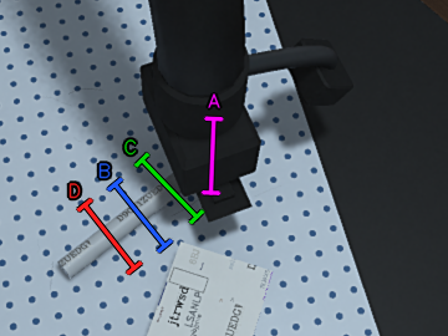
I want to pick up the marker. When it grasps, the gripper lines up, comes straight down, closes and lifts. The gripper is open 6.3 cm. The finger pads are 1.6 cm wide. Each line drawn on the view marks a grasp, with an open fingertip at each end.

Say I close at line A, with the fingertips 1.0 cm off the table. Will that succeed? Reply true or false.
false
